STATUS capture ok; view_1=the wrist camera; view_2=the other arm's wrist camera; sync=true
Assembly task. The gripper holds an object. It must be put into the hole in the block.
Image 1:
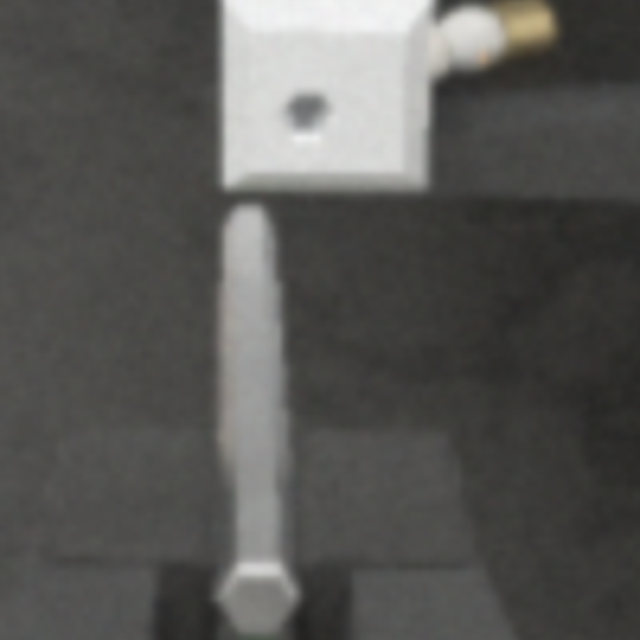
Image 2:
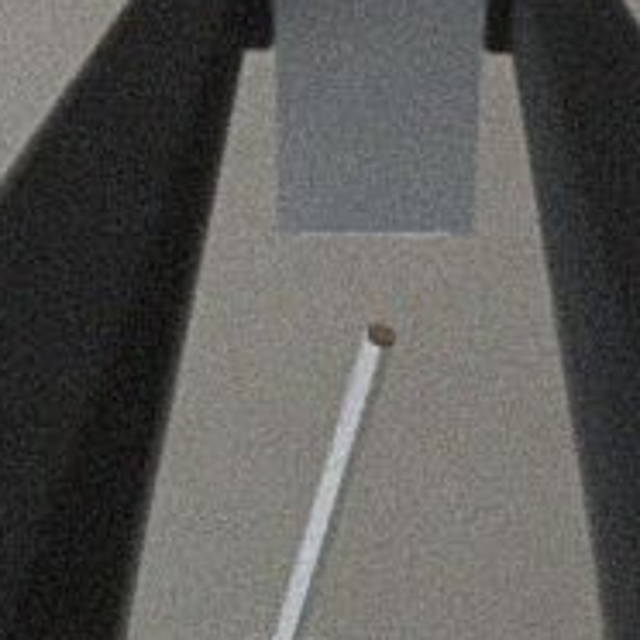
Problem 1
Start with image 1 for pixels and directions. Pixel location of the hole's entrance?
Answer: (306, 115)

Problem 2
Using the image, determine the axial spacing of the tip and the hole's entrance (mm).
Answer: 24.1 mm

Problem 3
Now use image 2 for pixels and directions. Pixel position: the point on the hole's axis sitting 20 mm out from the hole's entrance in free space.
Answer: (384, 339)

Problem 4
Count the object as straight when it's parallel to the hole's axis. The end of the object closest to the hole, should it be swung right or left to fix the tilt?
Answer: It should be swung left.

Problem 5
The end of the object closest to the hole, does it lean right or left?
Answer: It leans right.

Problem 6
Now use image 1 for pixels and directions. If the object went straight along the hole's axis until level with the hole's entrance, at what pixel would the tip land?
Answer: (246, 111)

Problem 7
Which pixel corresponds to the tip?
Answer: (248, 229)

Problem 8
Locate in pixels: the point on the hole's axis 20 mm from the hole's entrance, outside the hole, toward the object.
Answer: (313, 211)

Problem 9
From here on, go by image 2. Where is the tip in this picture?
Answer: (380, 333)

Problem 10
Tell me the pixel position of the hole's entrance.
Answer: (388, 175)

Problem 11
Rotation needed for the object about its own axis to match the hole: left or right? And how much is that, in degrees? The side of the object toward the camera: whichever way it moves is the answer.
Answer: Can't tell exactly from this view: probably between 17° left and 15° right. A closer look or another angle would help.

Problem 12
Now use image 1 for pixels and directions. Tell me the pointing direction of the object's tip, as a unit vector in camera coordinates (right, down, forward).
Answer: [-0.05, -0.21, 0.98]

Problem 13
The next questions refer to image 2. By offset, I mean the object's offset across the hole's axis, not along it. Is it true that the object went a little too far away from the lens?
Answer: Yes

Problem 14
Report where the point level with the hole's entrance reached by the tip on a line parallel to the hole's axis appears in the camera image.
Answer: (385, 142)
